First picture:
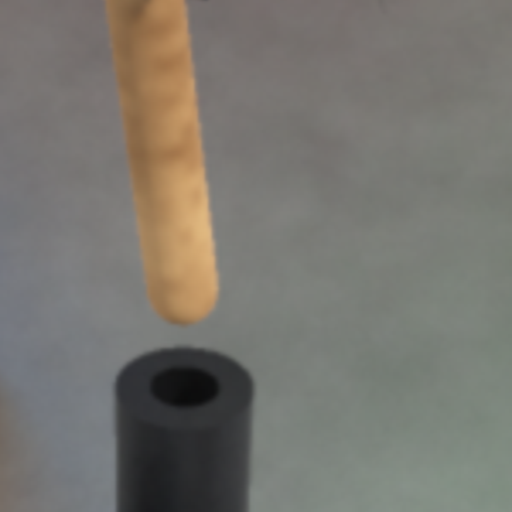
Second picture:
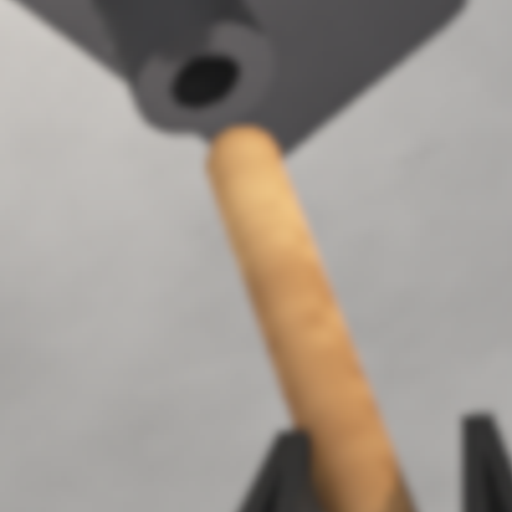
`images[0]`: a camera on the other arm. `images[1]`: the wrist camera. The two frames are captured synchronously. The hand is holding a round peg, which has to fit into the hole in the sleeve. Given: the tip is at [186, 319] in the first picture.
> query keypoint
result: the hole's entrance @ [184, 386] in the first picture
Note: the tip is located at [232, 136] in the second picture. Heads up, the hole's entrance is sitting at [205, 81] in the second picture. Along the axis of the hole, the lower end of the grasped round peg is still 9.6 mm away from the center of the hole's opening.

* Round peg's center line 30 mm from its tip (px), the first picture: [154, 75]
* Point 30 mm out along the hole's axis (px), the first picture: [189, 161]
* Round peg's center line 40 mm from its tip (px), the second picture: [352, 463]
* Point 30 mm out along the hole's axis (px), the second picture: [296, 271]
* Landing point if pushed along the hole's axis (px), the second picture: [205, 81]
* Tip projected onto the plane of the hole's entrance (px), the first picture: [185, 386]
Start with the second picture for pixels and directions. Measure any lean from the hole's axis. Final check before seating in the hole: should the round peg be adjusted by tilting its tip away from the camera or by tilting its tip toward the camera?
It should be adjusted by tilting its tip 6° away from the camera.
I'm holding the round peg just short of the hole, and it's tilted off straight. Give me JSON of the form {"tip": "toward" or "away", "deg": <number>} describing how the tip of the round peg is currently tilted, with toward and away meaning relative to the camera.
{"tip": "toward", "deg": 6}
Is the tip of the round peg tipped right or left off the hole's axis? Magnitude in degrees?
Right, 4°
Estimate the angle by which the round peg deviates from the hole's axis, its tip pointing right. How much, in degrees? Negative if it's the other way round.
4
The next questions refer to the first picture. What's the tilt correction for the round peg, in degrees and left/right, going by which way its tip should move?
7° left
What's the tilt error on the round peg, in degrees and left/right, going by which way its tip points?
7° right
